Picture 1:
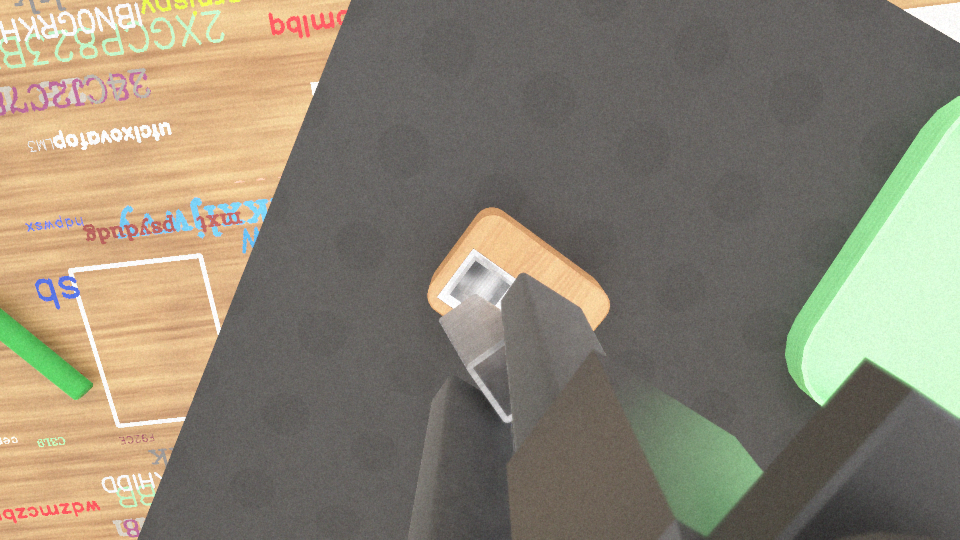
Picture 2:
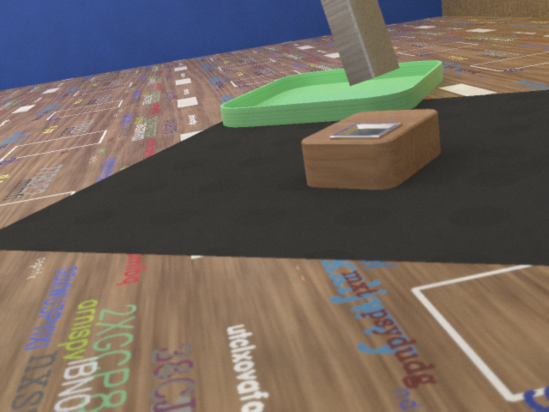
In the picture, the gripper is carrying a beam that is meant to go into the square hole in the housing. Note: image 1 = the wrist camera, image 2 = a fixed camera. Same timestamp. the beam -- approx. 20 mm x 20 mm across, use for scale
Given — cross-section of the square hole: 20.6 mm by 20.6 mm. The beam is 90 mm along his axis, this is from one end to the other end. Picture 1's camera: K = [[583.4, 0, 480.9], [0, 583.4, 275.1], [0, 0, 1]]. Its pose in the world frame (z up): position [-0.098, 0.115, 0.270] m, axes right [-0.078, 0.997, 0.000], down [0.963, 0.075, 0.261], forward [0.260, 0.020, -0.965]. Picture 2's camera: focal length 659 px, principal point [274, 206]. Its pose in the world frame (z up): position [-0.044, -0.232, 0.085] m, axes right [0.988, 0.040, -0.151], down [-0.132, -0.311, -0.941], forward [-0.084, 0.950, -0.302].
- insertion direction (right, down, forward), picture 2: [0.15, 0.94, 0.30]
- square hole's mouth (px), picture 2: [366, 129]
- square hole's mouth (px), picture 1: [480, 291]
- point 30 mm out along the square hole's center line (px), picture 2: [360, 73]
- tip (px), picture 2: [374, 77]

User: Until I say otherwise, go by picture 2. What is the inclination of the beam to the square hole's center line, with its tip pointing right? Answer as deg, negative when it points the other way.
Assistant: 12
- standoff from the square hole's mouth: 27.4 mm

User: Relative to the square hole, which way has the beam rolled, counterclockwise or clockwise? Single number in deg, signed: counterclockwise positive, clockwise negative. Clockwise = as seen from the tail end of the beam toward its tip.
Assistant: -20

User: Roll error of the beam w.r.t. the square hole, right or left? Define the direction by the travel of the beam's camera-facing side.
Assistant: left
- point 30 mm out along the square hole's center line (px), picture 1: [480, 312]

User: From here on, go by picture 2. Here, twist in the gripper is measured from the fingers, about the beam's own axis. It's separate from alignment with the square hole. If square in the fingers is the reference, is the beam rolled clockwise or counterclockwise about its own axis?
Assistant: clockwise

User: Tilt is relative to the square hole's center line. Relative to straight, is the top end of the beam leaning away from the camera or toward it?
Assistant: It leans 7 degrees away from the camera.

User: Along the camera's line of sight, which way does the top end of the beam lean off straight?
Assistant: Away from the camera
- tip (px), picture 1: [470, 325]
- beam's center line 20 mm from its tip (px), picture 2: [362, 40]
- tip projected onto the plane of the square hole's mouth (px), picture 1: [471, 305]
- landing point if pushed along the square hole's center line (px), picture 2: [380, 128]
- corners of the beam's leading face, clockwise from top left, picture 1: [437, 319], [476, 292], [502, 330], [464, 357]

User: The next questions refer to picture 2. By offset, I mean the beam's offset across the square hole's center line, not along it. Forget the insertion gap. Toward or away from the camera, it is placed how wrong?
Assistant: Too much toward the camera

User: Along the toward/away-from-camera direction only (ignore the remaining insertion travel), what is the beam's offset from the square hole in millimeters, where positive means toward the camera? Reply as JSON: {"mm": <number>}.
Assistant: {"mm": 3.0}
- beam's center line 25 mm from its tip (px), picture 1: [479, 334]

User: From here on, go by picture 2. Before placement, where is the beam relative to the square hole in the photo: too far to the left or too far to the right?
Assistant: It's too far to the right.

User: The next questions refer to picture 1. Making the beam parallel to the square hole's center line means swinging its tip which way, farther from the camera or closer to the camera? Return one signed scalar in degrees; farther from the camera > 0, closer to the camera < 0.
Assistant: -12
